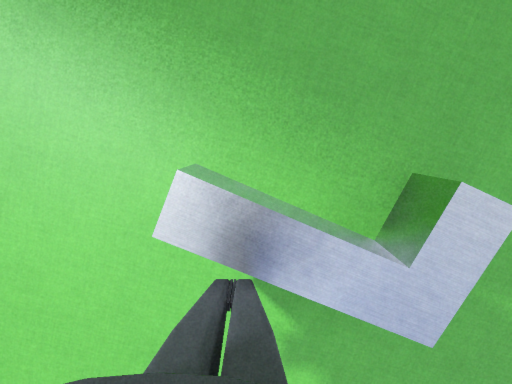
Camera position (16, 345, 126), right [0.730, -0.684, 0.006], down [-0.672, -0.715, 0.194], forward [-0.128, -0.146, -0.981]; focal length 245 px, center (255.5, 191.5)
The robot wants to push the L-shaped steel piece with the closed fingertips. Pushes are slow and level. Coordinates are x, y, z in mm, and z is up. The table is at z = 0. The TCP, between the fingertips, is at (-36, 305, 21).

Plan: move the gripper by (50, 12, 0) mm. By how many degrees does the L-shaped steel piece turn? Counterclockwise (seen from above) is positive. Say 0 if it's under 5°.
-33
